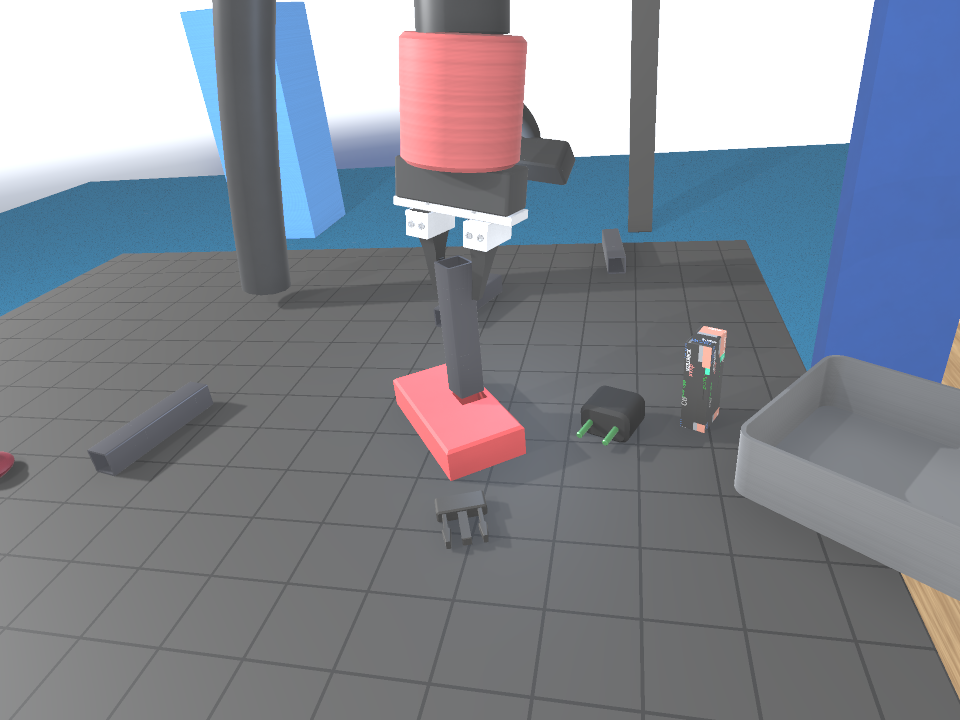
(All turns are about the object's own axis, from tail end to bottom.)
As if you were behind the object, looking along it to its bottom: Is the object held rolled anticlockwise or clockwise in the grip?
Clockwise
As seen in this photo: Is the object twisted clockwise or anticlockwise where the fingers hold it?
Clockwise
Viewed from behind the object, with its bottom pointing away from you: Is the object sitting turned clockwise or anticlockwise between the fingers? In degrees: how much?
Clockwise, 29°
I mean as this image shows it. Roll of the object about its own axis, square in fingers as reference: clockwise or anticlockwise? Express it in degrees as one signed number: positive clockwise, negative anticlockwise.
29
